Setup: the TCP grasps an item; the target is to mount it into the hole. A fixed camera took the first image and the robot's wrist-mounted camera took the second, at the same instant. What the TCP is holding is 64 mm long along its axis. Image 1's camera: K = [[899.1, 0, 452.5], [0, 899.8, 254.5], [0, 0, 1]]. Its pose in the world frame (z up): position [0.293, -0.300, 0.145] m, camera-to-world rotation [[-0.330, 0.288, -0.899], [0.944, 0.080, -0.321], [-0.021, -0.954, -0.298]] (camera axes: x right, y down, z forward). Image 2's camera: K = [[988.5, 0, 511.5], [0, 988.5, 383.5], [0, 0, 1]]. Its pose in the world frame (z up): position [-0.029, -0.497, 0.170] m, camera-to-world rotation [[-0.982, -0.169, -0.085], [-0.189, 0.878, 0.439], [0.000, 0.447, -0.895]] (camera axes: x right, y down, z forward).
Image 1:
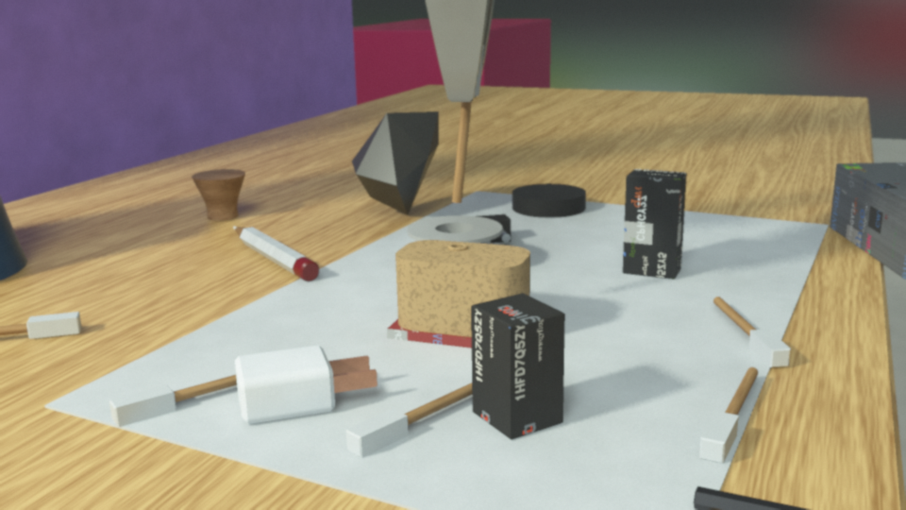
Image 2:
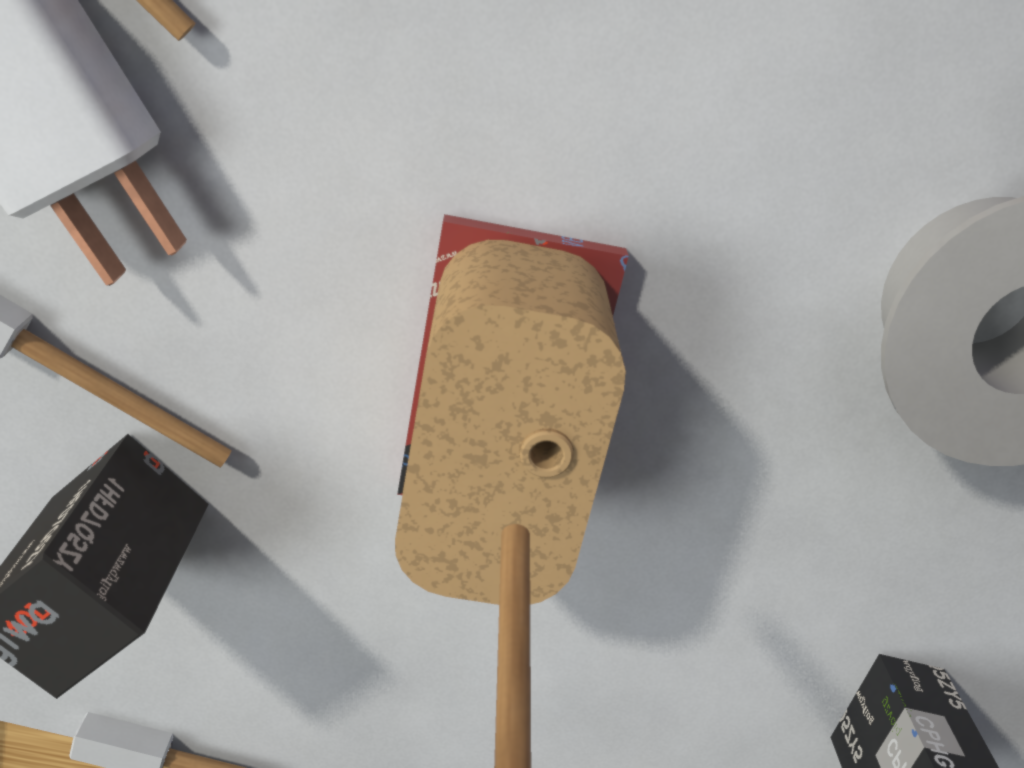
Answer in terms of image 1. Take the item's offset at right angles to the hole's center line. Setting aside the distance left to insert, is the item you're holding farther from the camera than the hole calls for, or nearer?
Nearer

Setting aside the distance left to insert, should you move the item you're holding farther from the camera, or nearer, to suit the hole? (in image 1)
Farther

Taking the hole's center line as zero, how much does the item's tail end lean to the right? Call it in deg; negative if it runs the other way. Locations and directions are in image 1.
6

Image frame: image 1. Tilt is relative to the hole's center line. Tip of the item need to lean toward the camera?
Yes

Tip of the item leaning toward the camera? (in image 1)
No
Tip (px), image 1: (457,201)
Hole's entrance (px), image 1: (457,245)
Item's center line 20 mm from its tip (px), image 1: (461,153)
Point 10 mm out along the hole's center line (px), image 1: (457,222)
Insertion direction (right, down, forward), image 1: [0.02, 0.95, 0.30]
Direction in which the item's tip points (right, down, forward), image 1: [-0.09, 0.94, 0.32]
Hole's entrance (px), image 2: (546,455)
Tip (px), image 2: (515,534)
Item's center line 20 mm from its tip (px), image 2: (514,645)
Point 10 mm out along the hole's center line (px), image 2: (548,490)
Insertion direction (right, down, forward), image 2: [0.00, -0.45, 0.89]
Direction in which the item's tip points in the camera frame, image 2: [0.01, -0.55, 0.84]
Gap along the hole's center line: 20.2 mm
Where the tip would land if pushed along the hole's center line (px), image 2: (515,459)
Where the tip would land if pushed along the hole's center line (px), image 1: (457,249)

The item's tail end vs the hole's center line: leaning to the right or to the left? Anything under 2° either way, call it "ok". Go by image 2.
ok
